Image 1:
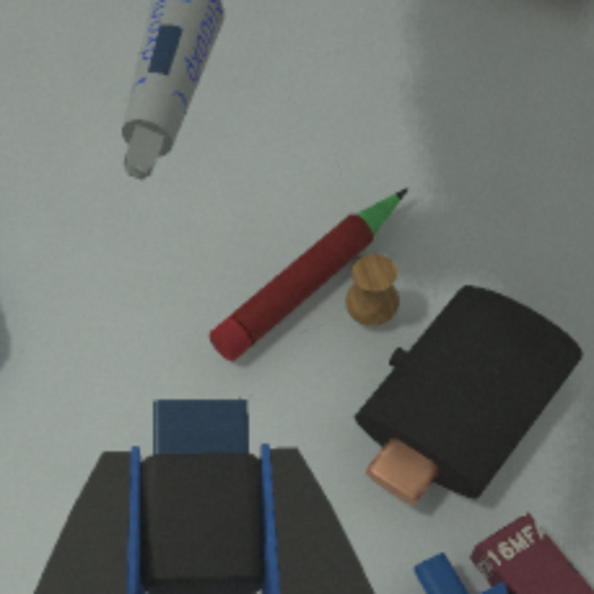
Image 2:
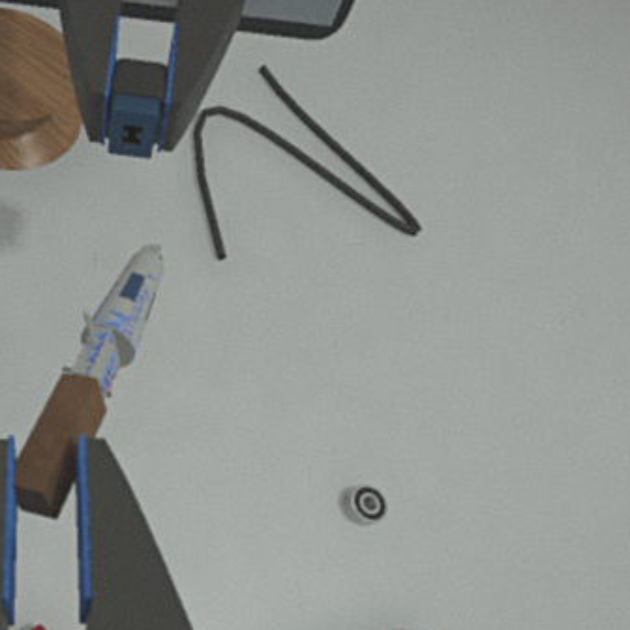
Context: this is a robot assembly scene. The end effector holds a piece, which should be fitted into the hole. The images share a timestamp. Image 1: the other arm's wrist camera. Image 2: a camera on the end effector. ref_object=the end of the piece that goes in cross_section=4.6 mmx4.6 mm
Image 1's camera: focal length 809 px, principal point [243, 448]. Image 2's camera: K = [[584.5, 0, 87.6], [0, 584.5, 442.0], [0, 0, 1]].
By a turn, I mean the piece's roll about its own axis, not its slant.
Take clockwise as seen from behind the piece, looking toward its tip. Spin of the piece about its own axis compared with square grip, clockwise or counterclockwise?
counterclockwise
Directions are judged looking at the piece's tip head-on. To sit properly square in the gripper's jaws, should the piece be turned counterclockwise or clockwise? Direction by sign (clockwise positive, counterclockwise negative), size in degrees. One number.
-17
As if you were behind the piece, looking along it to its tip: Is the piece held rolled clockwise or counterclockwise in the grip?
counterclockwise
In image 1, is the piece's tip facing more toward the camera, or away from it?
toward
